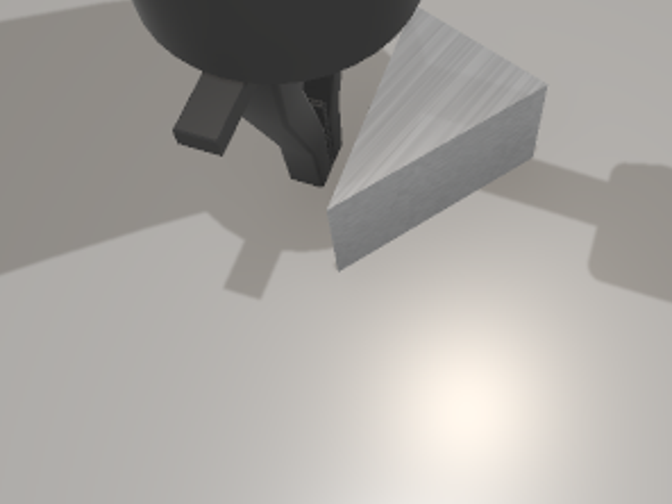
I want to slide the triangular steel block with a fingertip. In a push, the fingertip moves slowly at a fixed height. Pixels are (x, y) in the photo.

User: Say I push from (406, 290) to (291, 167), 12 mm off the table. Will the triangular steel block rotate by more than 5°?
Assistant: Yes
